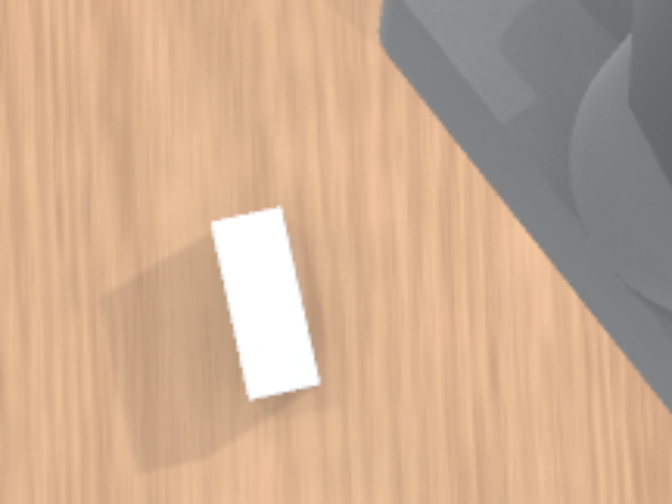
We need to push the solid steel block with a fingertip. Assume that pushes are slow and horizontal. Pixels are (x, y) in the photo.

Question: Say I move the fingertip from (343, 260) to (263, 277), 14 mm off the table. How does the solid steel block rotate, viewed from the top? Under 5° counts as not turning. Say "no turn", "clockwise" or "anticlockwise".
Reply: anticlockwise

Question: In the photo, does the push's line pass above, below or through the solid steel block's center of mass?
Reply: Above it

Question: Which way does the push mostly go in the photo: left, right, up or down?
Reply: left
